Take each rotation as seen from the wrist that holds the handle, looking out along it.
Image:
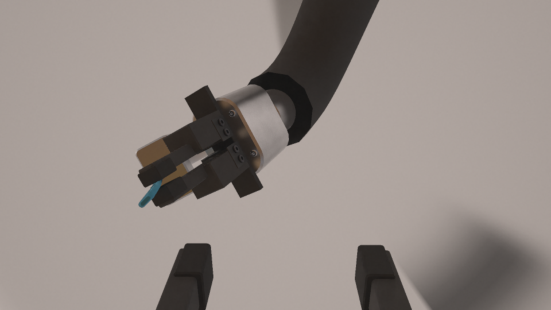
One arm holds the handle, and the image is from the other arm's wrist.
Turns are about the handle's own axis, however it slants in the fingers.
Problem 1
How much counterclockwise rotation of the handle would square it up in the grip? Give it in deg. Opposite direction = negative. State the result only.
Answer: 16.5
